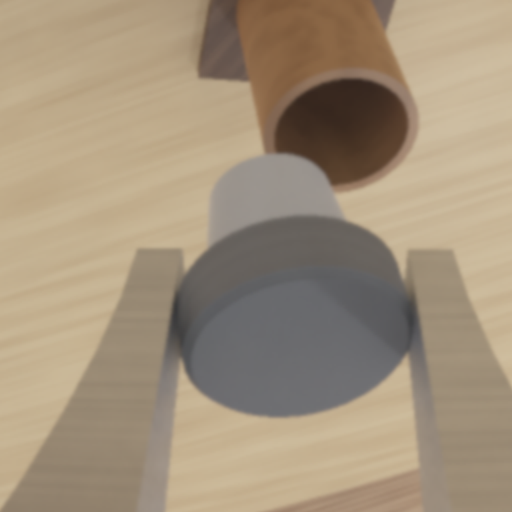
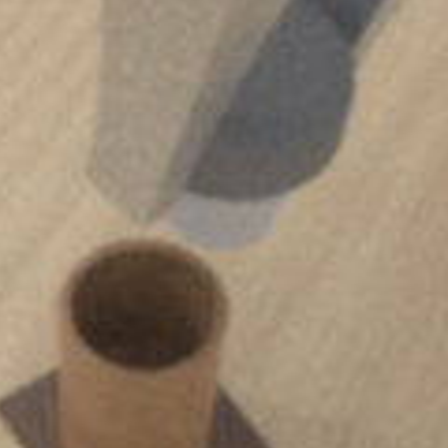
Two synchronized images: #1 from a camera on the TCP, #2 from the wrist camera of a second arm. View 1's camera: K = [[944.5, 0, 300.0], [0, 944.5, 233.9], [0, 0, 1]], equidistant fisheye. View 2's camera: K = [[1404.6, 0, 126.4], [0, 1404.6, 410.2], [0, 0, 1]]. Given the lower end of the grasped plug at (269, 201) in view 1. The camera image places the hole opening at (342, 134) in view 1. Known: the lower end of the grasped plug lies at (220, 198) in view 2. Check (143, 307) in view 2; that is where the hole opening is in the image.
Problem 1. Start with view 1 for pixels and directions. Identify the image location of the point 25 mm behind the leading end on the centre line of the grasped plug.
(298, 341)

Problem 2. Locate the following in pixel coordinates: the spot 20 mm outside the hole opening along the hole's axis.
(370, 225)

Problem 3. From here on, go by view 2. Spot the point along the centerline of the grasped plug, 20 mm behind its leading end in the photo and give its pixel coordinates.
(234, 99)

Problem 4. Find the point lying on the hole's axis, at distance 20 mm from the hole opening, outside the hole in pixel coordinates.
(150, 223)

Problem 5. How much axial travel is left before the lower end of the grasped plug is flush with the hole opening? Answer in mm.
14.3 mm

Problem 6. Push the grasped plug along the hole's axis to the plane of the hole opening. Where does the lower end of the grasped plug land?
(211, 259)

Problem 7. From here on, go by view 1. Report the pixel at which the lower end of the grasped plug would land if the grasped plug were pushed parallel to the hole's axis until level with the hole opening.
(256, 136)

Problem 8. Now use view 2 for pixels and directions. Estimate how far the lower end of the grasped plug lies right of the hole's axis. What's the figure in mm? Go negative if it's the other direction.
8.8

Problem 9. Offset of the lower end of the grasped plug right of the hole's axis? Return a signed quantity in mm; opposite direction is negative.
8.8

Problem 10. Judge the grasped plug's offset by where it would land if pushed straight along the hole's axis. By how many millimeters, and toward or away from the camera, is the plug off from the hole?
9.6 mm away from the camera.

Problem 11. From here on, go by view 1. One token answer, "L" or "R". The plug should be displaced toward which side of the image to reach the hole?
R

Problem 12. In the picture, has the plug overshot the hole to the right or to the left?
It has overshot to the left.
